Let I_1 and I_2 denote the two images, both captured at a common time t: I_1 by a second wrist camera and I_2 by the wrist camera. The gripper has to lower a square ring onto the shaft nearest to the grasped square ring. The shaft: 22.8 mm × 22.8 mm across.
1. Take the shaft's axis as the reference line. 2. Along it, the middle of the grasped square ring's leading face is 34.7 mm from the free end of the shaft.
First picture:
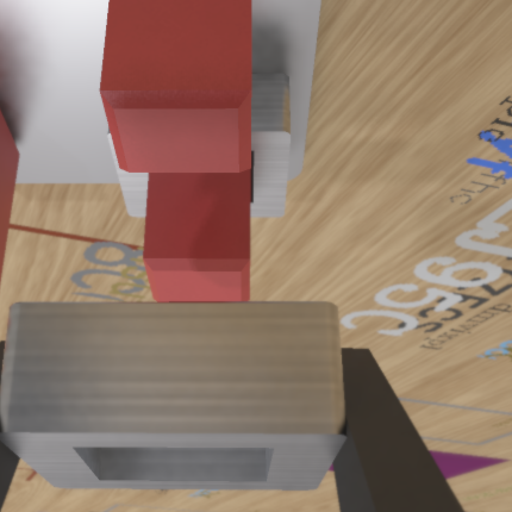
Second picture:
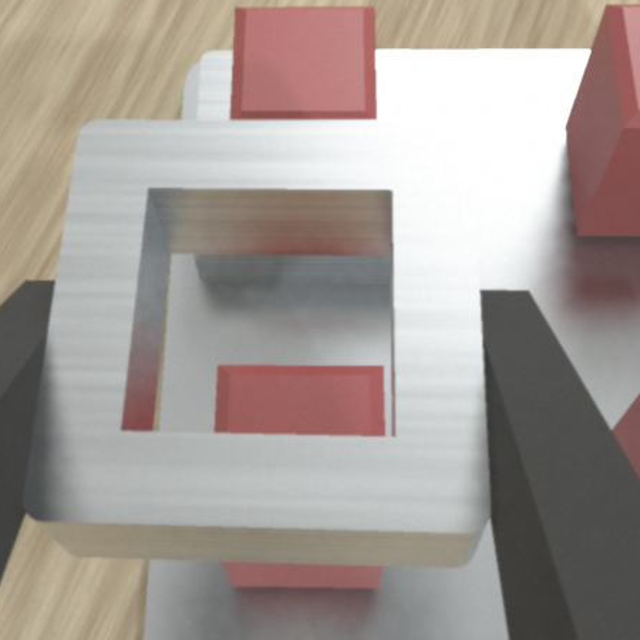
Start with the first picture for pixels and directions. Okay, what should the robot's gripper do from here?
Shift the square ring 1.5 mm to the left. Then push it straight on.
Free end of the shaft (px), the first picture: x=179, y=142
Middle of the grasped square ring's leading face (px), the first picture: x=180, y=351
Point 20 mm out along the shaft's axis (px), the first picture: x=174, y=256
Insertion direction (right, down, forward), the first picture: [0.04, -0.88, 0.46]
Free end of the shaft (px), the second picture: x=298, y=445
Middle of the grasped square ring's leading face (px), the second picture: x=274, y=361
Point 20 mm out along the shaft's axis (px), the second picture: x=293, y=401
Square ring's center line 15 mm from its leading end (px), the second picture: x=264, y=307
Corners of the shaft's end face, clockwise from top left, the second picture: x=230, y=374, x=369, y=375, x=372, y=521, x=223, y=519
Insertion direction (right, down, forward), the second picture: [0.04, 0.50, 0.86]
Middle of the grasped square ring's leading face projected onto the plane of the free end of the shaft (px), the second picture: x=287, y=445
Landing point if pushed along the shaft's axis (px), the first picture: x=189, y=142
